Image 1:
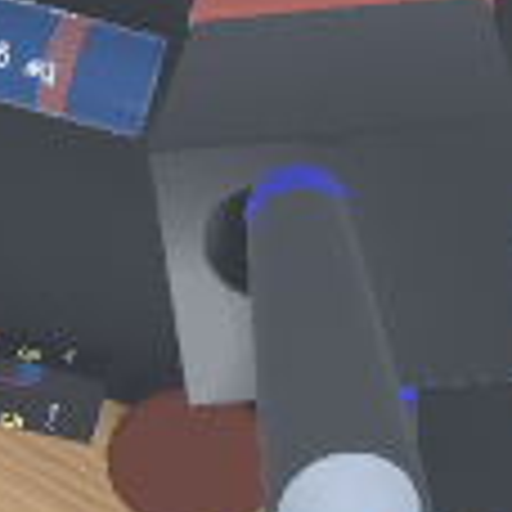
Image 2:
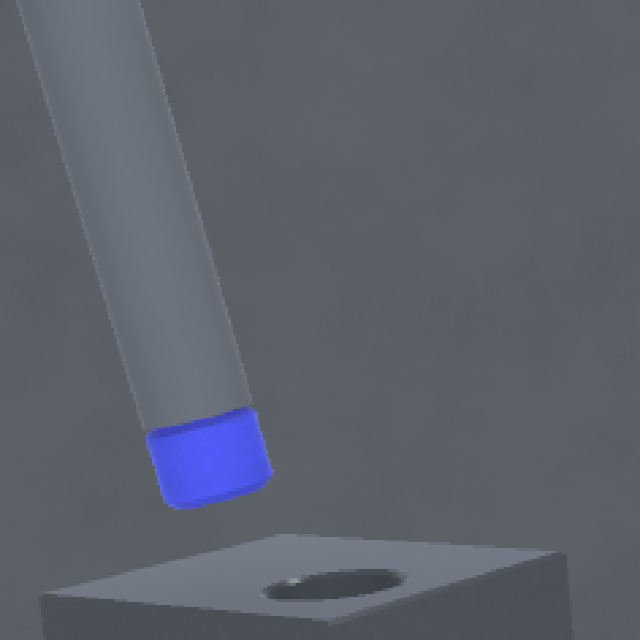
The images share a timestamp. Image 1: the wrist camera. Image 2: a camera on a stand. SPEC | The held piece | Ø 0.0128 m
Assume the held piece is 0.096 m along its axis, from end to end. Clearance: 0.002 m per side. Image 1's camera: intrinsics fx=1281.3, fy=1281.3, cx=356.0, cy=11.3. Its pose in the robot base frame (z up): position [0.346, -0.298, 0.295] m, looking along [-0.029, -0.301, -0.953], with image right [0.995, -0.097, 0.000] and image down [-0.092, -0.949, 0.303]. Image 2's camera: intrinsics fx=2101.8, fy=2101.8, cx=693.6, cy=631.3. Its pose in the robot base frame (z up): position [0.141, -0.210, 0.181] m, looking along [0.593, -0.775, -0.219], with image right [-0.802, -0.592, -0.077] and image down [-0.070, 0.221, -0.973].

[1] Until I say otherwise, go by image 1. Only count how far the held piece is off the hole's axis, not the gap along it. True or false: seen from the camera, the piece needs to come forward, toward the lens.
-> False
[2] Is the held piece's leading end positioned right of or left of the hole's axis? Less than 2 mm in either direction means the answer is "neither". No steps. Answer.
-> Right
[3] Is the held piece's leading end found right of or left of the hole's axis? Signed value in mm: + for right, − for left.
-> 3
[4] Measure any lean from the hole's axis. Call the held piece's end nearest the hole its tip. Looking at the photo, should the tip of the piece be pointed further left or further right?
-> It should be pointed further right.
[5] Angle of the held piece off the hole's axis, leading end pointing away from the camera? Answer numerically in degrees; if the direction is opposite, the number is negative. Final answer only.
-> 7.0
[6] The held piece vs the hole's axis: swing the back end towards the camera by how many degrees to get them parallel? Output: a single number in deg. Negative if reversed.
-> -7.0
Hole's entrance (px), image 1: (267, 243)
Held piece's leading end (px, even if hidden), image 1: (295, 210)
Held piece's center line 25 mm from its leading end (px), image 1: (309, 290)
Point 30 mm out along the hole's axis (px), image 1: (250, 366)
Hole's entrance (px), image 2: (335, 584)
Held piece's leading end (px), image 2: (221, 496)
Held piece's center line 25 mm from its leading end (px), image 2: (160, 284)
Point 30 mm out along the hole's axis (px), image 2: (306, 333)
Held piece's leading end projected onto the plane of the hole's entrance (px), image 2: (234, 601)
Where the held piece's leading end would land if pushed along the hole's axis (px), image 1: (300, 168)
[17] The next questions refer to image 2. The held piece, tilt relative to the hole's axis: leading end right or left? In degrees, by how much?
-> 8.6 degrees right
